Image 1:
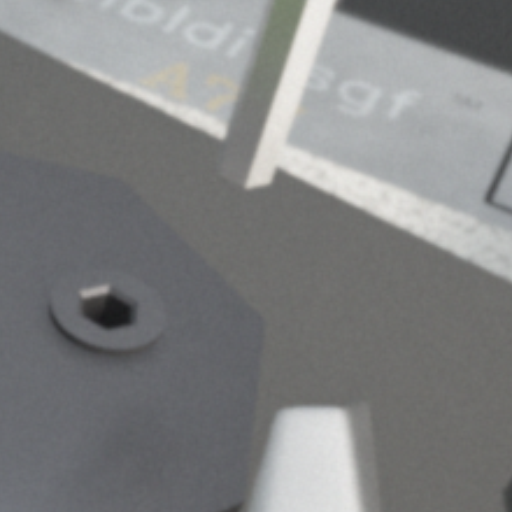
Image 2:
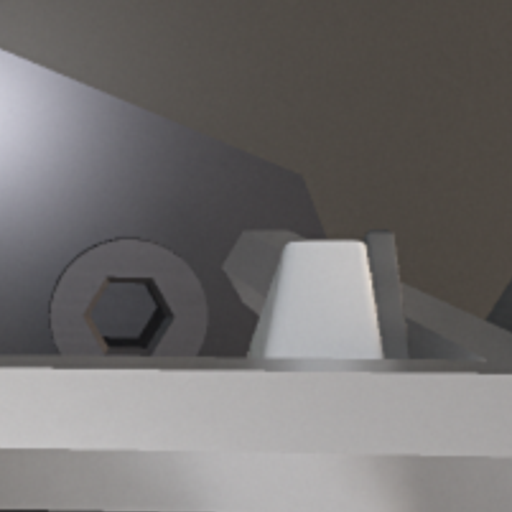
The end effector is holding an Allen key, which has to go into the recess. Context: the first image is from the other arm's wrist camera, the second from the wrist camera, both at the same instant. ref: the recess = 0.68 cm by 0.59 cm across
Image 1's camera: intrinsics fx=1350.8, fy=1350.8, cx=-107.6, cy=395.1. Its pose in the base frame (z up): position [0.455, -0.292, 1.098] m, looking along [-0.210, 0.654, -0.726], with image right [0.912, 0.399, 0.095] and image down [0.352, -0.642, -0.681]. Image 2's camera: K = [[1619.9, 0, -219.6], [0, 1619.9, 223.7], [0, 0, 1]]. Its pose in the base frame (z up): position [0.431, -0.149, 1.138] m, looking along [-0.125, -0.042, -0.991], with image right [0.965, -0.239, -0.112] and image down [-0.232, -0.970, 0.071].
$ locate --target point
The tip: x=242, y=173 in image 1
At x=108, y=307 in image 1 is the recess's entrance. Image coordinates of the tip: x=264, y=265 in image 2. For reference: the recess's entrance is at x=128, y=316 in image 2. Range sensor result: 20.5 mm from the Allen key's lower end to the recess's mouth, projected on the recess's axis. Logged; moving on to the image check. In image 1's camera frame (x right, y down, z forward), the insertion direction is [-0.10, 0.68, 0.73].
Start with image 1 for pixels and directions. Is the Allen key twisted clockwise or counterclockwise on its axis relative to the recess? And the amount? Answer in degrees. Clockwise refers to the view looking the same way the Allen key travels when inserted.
Counterclockwise, 1°
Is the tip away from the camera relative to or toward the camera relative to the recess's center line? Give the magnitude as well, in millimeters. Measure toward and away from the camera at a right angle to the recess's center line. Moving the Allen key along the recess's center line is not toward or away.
Away, 4 mm
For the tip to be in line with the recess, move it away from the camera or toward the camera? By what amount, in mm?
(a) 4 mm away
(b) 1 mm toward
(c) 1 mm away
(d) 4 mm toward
d
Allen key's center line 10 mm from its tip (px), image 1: x=268, y=95
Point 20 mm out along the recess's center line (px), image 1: x=147, y=172
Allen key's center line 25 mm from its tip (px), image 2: x=333, y=308
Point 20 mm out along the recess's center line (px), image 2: x=154, y=349
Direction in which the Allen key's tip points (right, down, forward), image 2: [0.13, -0.08, 0.99]
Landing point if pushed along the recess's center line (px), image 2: x=221, y=243
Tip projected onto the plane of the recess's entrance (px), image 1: x=193, y=311
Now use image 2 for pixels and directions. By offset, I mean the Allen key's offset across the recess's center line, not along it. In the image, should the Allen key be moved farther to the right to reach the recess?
No
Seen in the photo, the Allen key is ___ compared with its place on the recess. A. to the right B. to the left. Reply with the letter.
A
